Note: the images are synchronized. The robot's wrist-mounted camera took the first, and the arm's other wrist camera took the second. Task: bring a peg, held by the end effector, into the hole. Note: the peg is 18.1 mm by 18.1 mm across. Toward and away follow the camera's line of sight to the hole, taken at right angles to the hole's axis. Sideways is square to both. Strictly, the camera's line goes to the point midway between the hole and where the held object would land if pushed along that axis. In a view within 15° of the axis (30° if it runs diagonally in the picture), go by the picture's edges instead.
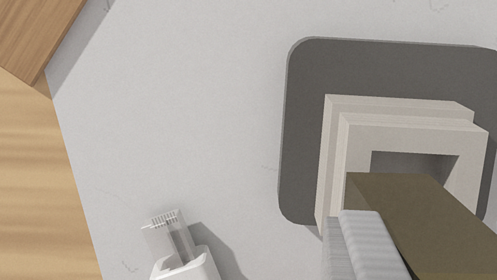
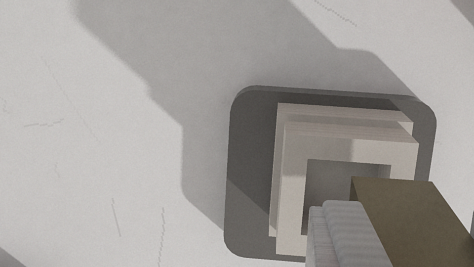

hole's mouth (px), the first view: (410, 194)
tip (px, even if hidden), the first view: (382, 210)
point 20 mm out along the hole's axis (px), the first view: (436, 227)
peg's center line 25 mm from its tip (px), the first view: (419, 261)
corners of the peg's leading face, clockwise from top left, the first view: (348, 174), (423, 175), (415, 245), (342, 244)
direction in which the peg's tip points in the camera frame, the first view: [-0.03, -0.24, 0.97]
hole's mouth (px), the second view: (344, 200)
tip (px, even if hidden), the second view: (386, 214)
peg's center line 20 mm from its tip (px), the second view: (402, 253)
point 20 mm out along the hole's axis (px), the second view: (356, 234)
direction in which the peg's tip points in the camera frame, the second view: [0.11, -0.24, 0.96]
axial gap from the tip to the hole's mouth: 0.9 cm
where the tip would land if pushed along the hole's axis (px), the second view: (379, 199)
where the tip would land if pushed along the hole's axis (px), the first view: (374, 196)
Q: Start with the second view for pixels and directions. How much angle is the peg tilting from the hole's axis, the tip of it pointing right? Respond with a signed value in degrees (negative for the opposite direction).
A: +2
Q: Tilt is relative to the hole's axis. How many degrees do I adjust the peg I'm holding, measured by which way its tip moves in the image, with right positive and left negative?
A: -2°
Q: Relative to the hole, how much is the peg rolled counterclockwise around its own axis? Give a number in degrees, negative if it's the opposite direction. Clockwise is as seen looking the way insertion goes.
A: +1
